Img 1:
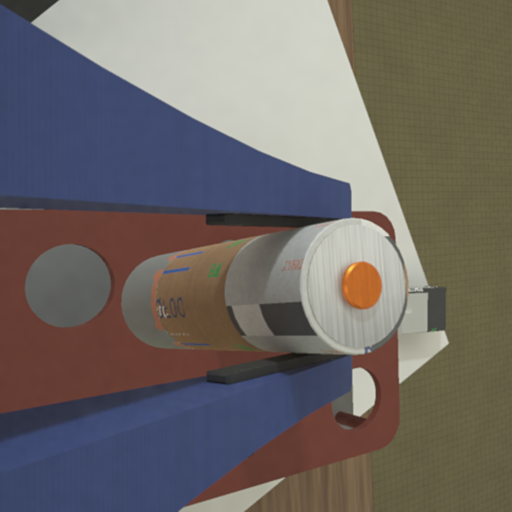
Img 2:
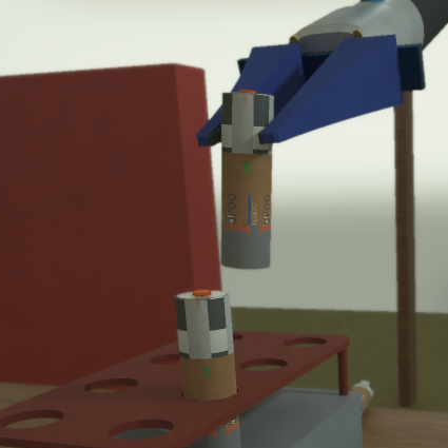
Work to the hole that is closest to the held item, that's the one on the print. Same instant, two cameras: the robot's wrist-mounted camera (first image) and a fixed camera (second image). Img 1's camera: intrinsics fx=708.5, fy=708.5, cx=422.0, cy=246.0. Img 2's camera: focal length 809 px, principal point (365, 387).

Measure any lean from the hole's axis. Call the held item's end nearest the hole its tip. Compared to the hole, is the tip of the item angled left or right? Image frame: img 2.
Left.

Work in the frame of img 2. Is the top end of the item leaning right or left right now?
Right

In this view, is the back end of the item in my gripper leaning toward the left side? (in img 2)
No

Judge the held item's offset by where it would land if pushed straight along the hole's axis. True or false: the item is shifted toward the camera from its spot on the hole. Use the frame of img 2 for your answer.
True

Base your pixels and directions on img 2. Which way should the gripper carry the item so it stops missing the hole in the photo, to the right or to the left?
It should carry it to the right.

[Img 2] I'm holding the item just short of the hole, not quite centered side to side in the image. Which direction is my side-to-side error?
Leftward.

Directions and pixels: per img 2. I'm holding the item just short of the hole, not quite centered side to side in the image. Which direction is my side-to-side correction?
Rightward.

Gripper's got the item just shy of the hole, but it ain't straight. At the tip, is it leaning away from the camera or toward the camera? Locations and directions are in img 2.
Away
